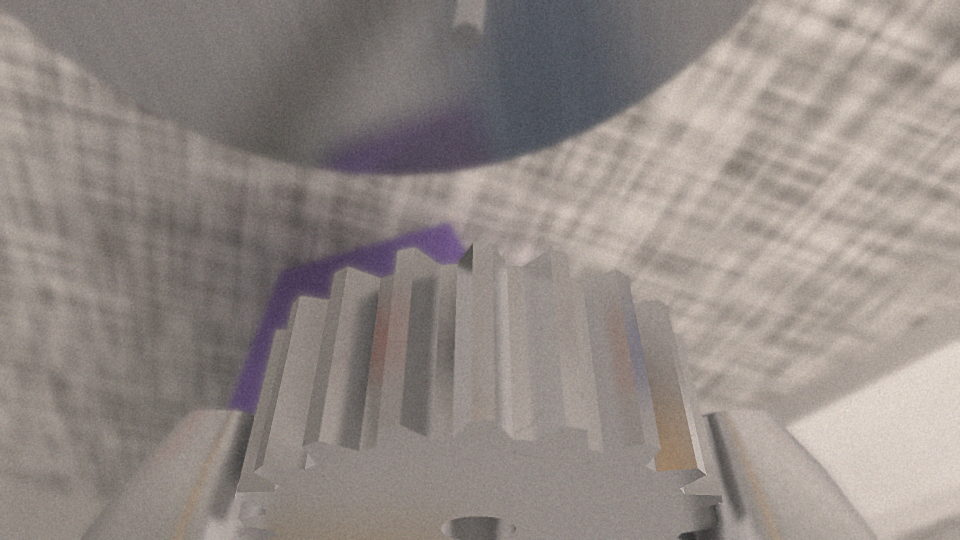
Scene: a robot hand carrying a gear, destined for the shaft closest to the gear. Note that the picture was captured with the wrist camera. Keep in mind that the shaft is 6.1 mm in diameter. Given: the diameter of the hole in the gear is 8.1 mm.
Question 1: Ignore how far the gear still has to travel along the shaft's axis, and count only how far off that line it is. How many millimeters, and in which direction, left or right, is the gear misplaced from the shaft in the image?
7.4 mm, right
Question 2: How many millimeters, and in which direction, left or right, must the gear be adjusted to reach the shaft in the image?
7.4 mm, left
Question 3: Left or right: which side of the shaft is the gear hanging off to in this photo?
right
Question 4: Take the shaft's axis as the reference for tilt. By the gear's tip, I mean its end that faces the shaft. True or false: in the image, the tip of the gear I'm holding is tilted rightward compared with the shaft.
False
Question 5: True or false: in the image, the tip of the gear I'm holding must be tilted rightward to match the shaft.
True
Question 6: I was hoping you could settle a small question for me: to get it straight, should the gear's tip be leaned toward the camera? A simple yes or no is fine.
No
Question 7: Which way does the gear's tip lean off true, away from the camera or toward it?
Toward
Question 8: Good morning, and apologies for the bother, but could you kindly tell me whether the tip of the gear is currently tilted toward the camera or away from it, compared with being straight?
Toward
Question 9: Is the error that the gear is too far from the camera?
Yes
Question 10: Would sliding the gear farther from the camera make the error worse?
Yes
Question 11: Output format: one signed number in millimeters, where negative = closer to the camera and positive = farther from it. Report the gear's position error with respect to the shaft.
7.0
